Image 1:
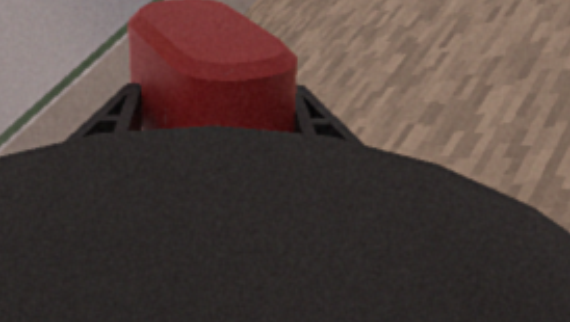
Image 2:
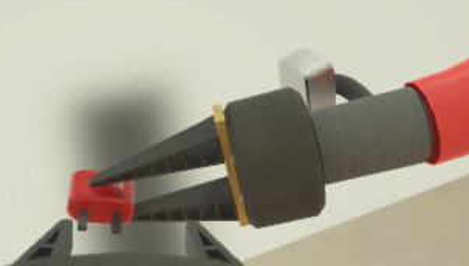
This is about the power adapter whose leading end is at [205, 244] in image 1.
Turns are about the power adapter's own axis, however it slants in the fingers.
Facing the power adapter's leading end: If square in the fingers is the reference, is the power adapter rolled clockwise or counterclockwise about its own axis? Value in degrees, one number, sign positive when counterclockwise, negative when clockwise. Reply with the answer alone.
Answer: -23.5
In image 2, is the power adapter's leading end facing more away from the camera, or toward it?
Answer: Toward
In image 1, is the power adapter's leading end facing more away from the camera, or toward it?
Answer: Away
